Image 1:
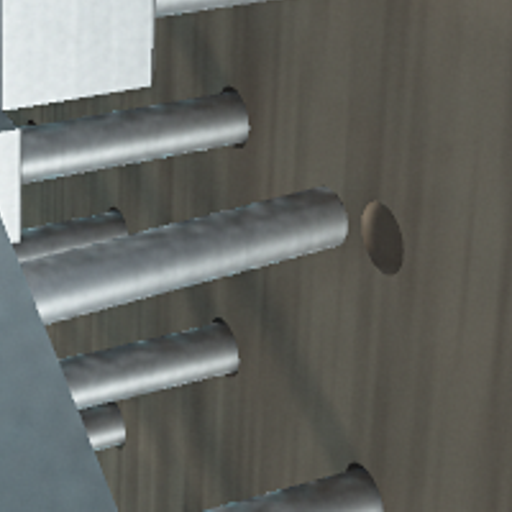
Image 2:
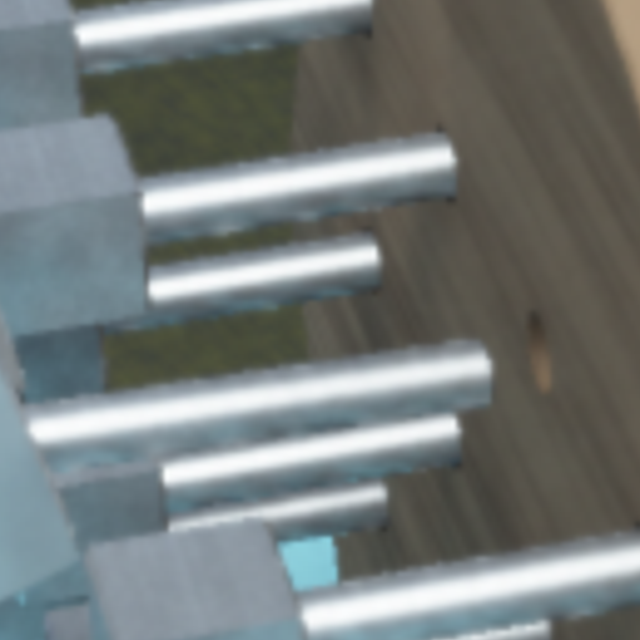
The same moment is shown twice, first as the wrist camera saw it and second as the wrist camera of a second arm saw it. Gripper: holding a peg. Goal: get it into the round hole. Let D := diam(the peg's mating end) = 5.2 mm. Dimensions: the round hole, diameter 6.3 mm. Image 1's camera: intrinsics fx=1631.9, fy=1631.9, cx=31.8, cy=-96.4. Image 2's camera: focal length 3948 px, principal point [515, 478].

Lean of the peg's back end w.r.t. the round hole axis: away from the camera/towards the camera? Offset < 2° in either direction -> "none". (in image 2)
Towards

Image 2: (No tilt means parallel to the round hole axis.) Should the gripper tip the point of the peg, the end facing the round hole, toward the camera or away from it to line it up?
Toward the camera

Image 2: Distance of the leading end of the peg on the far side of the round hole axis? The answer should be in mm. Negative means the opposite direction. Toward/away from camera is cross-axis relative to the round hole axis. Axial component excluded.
2.8
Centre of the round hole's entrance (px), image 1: [382, 238]
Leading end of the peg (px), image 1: [333, 215]
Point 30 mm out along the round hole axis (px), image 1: [59, 309]
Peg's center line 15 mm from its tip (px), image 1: [179, 255]
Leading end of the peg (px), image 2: [486, 372]
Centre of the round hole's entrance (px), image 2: [539, 351]
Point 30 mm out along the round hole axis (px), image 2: [134, 419]
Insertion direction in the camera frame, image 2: [0.96, -0.17, 0.21]
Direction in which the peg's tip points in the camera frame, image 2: [0.95, -0.15, 0.26]
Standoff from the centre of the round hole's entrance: 3.5 mm
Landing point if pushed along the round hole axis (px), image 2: [532, 364]
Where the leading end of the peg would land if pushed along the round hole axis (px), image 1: [368, 207]

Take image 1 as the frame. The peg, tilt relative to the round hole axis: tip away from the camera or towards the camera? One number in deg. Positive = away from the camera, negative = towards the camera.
1
